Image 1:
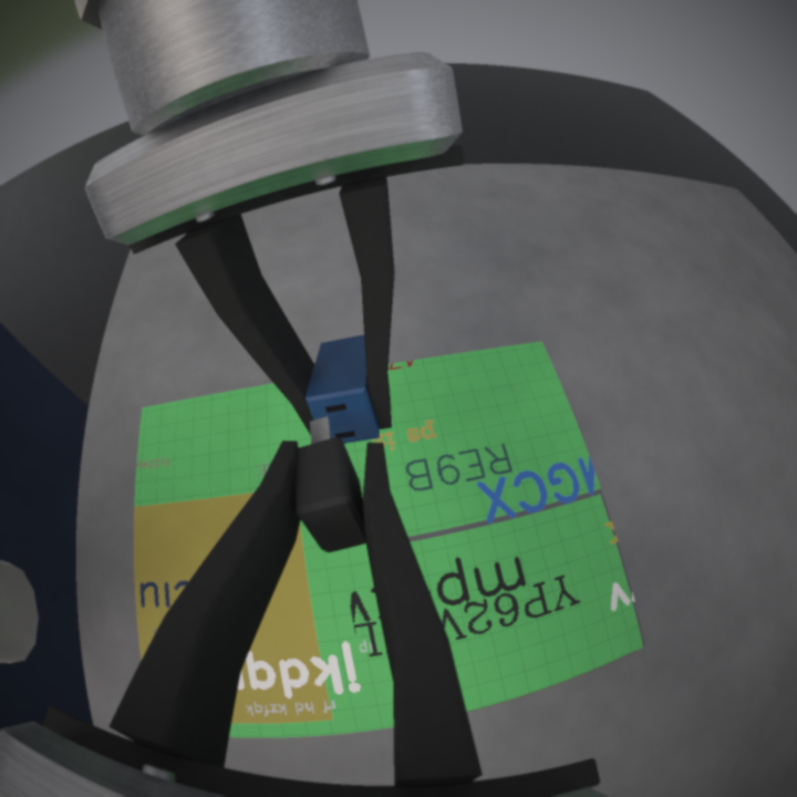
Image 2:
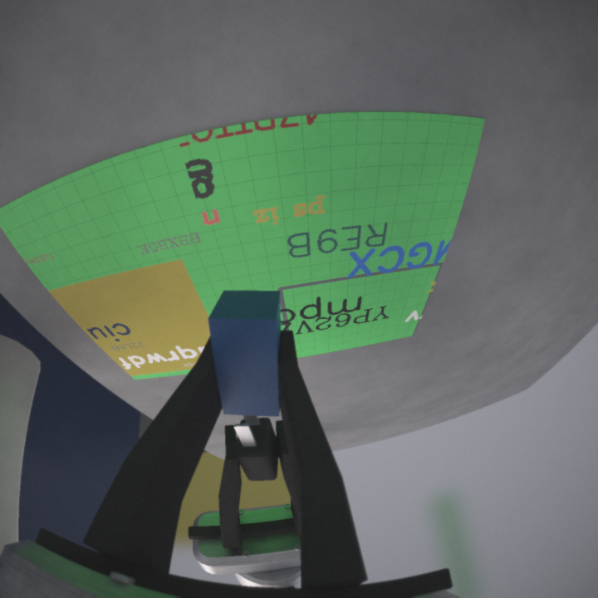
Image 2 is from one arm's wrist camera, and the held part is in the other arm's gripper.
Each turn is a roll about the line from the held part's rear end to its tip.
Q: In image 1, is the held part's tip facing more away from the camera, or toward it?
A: away
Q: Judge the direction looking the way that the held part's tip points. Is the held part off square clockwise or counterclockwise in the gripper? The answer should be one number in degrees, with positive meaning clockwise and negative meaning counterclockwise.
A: -13
